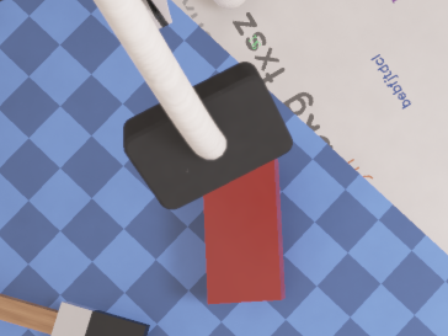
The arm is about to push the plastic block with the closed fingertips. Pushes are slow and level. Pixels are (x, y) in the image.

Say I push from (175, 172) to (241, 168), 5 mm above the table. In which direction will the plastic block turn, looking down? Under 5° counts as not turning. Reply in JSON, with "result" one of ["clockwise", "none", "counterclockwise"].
{"result": "clockwise"}
